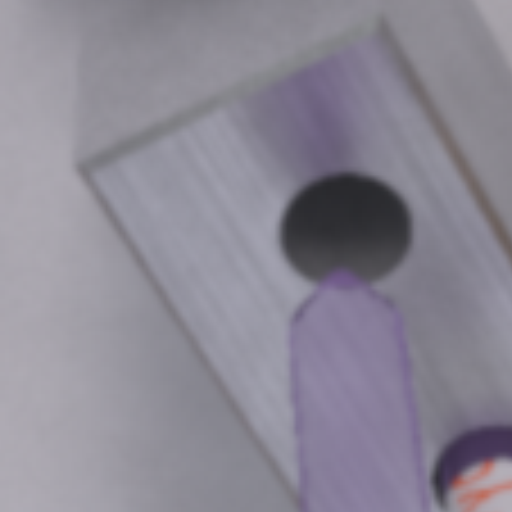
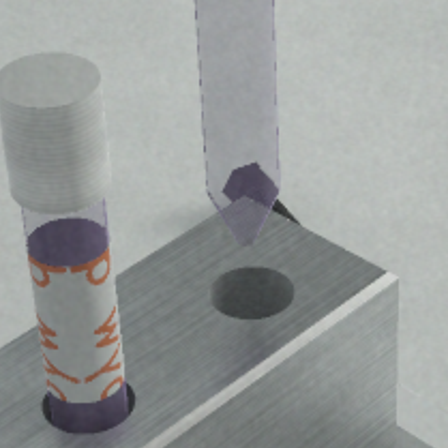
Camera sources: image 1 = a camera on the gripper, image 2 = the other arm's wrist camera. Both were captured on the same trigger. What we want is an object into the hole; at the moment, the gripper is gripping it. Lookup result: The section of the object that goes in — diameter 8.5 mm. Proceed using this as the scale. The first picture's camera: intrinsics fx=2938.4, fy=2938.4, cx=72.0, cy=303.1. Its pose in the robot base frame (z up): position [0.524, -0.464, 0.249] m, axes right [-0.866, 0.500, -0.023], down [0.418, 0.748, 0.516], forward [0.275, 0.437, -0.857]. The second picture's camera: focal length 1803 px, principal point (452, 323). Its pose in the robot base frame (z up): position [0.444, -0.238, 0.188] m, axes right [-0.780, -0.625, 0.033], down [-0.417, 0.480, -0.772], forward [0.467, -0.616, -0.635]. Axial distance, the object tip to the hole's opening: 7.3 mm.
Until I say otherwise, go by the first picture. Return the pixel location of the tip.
(340, 281)
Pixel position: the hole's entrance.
(345, 231)
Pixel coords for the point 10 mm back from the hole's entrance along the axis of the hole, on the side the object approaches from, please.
(353, 298)
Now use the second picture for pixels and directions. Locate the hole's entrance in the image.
(251, 292)
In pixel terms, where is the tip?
(245, 240)
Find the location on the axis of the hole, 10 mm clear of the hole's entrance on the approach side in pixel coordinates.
(248, 225)
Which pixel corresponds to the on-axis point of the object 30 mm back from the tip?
(235, 18)
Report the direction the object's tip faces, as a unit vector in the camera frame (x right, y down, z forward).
[-0.03, 0.77, 0.64]
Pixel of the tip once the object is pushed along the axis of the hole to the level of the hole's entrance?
(248, 289)
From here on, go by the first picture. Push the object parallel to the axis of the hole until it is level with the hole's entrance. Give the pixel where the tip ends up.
(335, 233)
